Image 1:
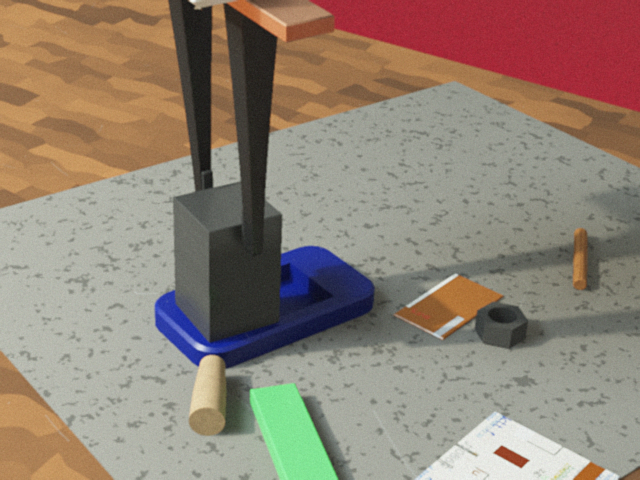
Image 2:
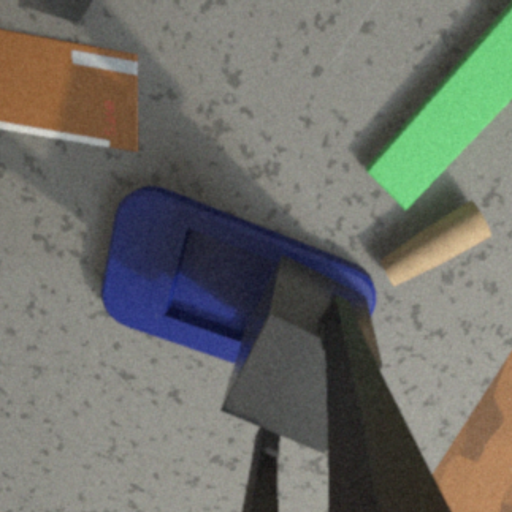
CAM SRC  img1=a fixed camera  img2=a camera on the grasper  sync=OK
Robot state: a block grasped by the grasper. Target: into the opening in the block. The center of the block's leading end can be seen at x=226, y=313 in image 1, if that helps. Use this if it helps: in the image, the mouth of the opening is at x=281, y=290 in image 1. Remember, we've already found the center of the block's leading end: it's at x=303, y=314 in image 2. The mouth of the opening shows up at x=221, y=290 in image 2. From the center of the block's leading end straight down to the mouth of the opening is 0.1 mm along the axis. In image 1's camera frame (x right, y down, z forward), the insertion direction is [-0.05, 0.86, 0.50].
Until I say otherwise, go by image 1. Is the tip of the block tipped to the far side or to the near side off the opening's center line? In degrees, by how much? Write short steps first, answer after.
If it were straight, the block would be seen about 56° from end-on
It's seen about 56° from end-on
Its back end leans 56 - 56 = 0°
Answer: 0 deg

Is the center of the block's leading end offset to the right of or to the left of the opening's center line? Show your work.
Tip at x=226, y=313, opening at x=281, y=290
Gap along the axis ≈ 0.1 mm
Pushed straight in, it lands at x=226, y=313
Its miss has a component of 53.8 px left
Scale that way ≈ 2.33 px/mm
Offset = 53.8 / 2.33 = 23.1 mm
Answer: Left

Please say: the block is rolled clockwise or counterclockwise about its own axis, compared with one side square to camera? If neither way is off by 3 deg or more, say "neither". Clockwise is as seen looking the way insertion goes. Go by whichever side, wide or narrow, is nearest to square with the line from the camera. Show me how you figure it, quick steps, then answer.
Across its tip, its midline runs from x=191, y=323 to x=260, y=303
Square to the camera, that would run from x=188, y=313 to x=265, y=313
So it's rolled about 27° counterclockwise
Answer: Counterclockwise

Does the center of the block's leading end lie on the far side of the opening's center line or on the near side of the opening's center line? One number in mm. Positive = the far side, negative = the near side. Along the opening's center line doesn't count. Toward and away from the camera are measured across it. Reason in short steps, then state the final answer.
Image 1: tip at x=226, y=313, opening at x=281, y=290
Image 2: tip at x=303, y=314, opening at x=221, y=290
Let g be the gap along the axis, d the offset away from image 1's camera, and s the offset to the right in image 1
s ≈ -23.1 mm
In image 1 it looks -10.5 mm out along the axis: 0.84 g + 0.54 d + 0.02 s = -10.5
In image 2 it looks -5.6 mm out along the axis: 0.38 g + 0.82 d - 0.43 s = -5.6
Solving: g = 0.3 mm, d = -19.1 mm
Answer: -19.1

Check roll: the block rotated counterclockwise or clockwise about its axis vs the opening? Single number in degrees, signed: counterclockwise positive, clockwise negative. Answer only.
-6

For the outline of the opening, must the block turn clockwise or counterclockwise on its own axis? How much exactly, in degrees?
Counterclockwise, 6 deg
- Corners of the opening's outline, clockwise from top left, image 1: x=228, y=284, x=289, y=262, x=334, y=296, x=271, y=320
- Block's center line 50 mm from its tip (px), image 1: x=227, y=209
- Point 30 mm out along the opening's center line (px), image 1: x=283, y=230
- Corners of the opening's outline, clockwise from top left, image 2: x=187, y=227, x=283, y=264, x=252, y=346, x=163, y=315
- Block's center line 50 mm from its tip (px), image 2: x=299, y=385
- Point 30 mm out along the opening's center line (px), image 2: x=205, y=325
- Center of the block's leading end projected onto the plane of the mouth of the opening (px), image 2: x=303, y=314

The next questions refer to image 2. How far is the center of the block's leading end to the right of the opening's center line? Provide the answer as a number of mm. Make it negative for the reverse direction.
29.9

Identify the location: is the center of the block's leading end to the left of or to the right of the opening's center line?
Right
